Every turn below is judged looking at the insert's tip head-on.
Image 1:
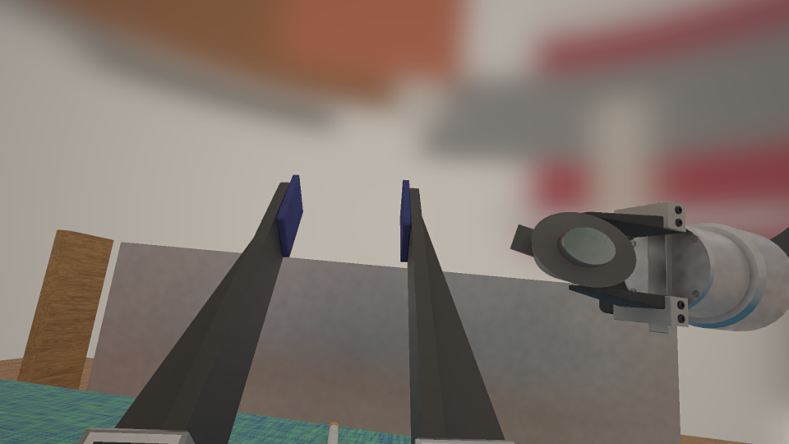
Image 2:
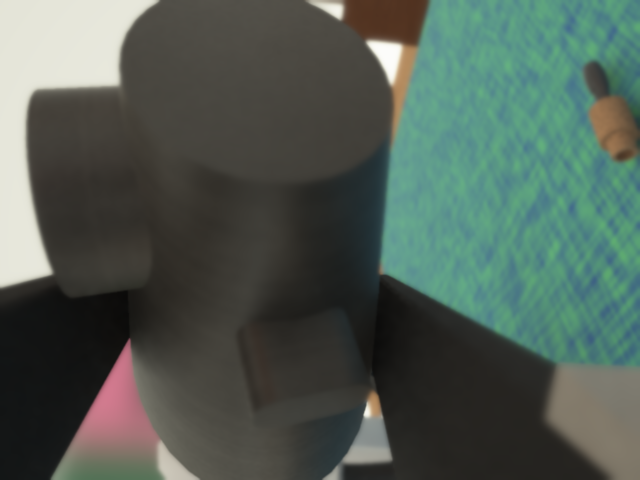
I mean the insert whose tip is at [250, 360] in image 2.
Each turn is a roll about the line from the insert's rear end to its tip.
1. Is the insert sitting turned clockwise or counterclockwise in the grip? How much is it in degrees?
16° clockwise
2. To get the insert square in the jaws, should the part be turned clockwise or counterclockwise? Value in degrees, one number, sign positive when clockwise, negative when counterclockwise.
-16
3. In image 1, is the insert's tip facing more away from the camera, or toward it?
Toward
